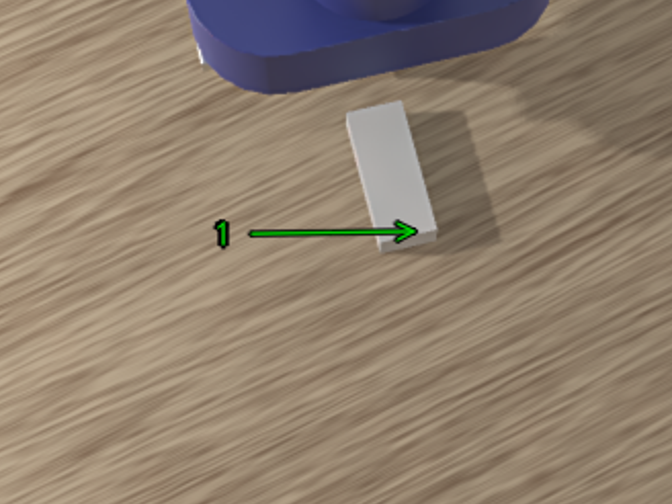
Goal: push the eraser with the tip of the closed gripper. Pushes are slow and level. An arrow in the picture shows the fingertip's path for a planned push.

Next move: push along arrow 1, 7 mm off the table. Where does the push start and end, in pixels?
From [251, 233] to [413, 231]

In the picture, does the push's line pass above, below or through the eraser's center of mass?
Below it

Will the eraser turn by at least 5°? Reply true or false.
true
